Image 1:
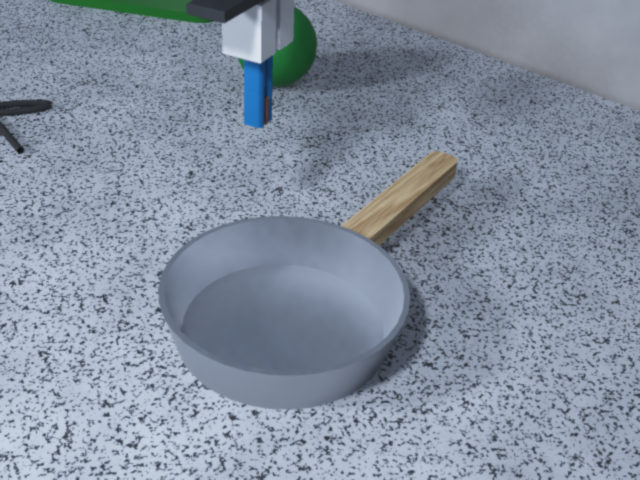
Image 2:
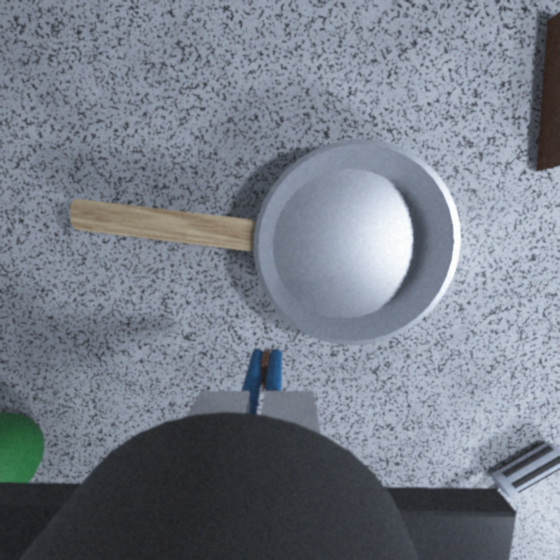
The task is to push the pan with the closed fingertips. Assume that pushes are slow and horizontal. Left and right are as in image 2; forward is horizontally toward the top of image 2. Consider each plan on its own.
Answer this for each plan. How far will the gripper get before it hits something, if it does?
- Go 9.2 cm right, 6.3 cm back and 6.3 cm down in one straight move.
All the way
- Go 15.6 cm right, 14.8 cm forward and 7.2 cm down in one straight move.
All the way
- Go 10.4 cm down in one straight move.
About 6.5 cm
